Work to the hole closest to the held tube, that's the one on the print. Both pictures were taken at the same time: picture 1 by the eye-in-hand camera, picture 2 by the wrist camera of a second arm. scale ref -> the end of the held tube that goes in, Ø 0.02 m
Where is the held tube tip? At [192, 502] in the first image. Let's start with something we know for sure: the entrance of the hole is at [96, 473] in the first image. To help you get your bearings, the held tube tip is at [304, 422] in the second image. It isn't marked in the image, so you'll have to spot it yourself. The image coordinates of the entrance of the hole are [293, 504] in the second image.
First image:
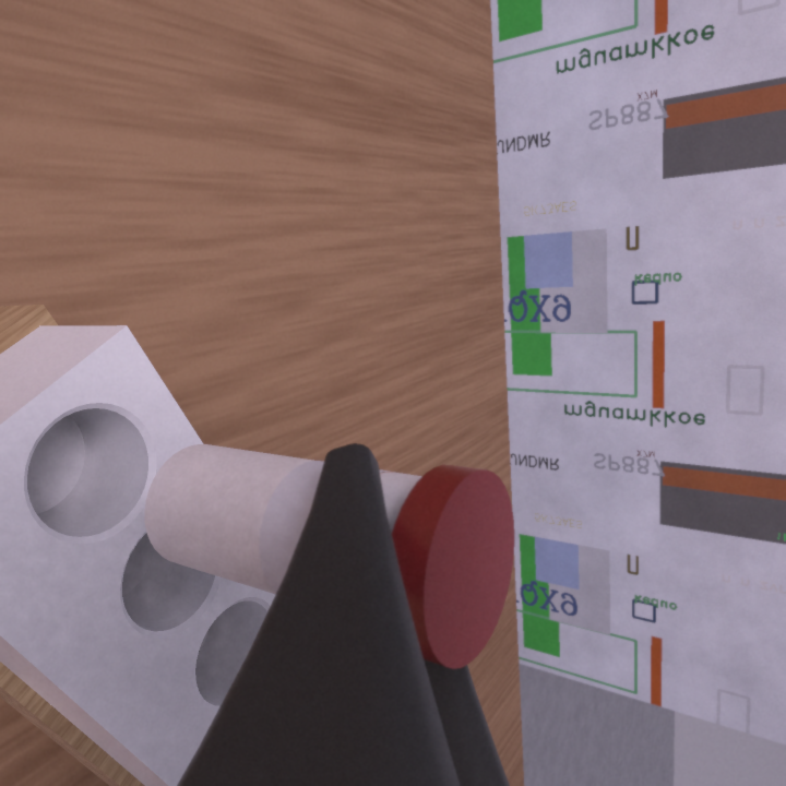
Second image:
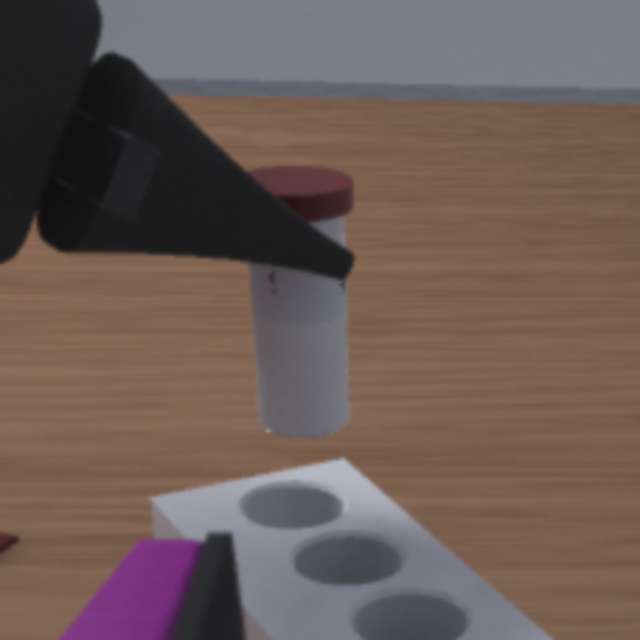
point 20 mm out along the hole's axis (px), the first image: [165, 488]
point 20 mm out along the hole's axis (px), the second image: [289, 423]
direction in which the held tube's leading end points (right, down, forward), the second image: [-0.04, 0.85, 0.52]
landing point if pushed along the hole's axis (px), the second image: [307, 510]
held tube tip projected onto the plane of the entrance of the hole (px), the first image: [116, 485]
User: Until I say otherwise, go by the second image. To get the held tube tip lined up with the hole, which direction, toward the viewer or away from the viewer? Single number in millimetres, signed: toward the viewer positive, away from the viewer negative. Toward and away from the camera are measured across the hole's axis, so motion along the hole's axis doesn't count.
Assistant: -4
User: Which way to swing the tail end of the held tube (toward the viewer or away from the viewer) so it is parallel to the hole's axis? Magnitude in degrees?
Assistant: 0°
